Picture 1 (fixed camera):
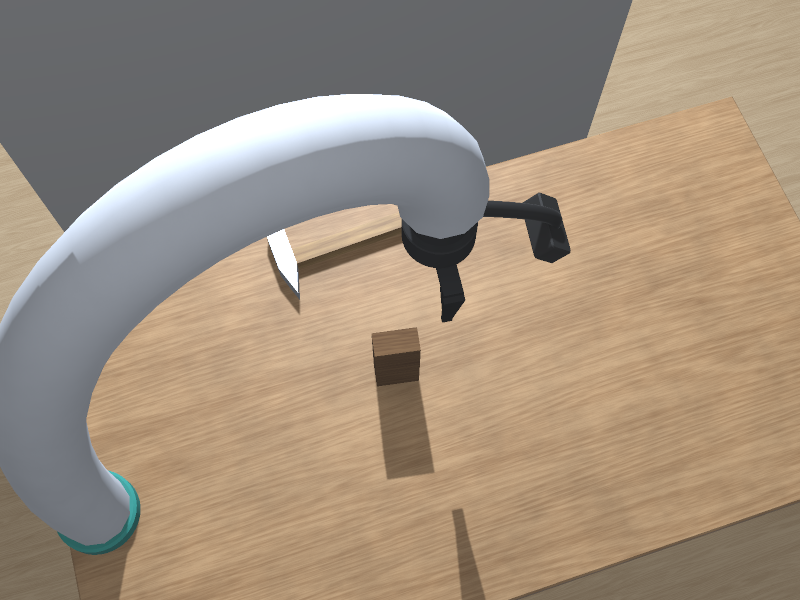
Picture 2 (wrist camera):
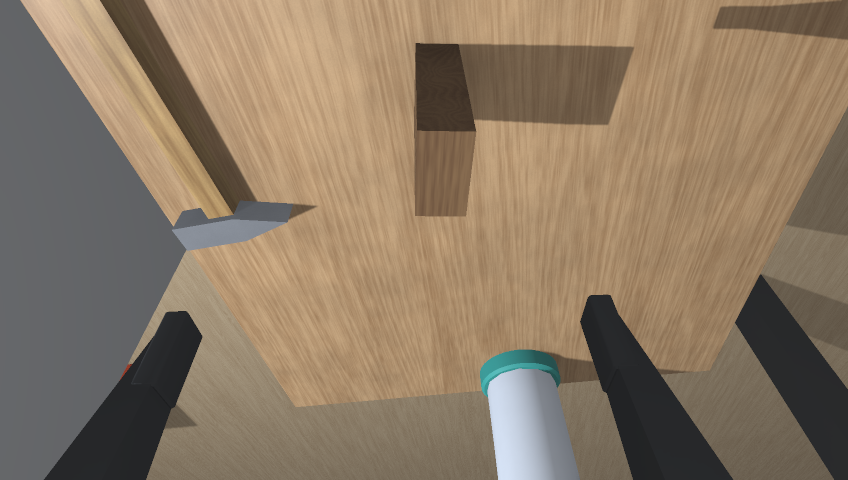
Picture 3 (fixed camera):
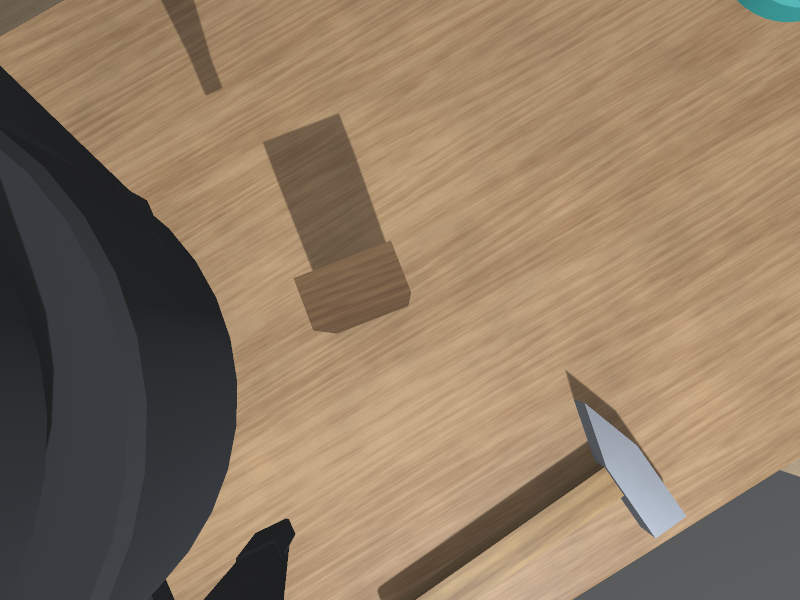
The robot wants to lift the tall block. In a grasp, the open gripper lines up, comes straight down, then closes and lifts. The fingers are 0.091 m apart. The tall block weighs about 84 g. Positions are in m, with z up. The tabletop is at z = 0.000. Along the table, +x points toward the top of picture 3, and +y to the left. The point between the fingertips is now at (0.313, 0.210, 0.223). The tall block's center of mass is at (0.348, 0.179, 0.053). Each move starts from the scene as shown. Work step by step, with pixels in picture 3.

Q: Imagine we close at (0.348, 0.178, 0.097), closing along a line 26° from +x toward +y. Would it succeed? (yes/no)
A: Open fingertips: (315, 203) and (396, 369)
Their height above the table: 0.097 m
Way in: clear.
The fingers overlap it by 0.010 m from their tips.
Width at the pads: 0.027 m
Once gripped, the pads press on it about 5° from head-on.
Weight: about 84 g
Center of mass: (359, 294), 0.001 m horizontally from the middle of where it's gripped
The pads can hold that.
Answer: yes

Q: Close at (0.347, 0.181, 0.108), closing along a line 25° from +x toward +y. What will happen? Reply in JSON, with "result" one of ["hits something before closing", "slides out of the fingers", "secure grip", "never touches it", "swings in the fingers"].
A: Open fingertips: (307, 200) and (388, 375)
Their height above the table: 0.108 m
Way in: clear.
Between the pads: nothing. They close 0.002 m short of it.
Answer: {"result": "never touches it"}

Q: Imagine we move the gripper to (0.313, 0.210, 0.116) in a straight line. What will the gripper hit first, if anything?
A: Path of the gripper's tip: (203, 371) to (280, 360)
Height above the table: 0.223 m to 0.116 m
Nothing is in the way.
Answer: Nothing

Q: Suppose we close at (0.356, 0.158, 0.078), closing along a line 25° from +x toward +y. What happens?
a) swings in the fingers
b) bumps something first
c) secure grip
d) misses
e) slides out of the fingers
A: Open fingertips: (359, 195) and (433, 353)
Their height above the table: 0.078 m
Way in: clear.
The fingers overlap it by 0.028 m from their tips.
Width at the pads: 0.026 m
Once gripped, the pads press on it head-on.
Weight: about 84 g
Center of mass: (359, 294), 0.023 m horizontally from the middle of where it's gripped
The pads can hold that.
Answer: c

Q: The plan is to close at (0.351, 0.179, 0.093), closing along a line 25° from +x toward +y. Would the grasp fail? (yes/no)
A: Open fingertips: (316, 198) and (393, 363)
Their height above the table: 0.093 m
Way in: clear.
The fingers overlap it by 0.013 m from their tips.
Width at the pads: 0.027 m
Once gripped, the pads press on it head-on.
Weight: about 84 g
Center of mass: (359, 294), 0.002 m horizontally from the middle of where it's gripped
The pads can hold that.
Answer: no

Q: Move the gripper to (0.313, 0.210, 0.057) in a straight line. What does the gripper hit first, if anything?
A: Path of the gripper's tip: (203, 371) to (302, 356)
Height above the table: 0.223 m to 0.057 m
Nothing is in the way.
Answer: Nothing
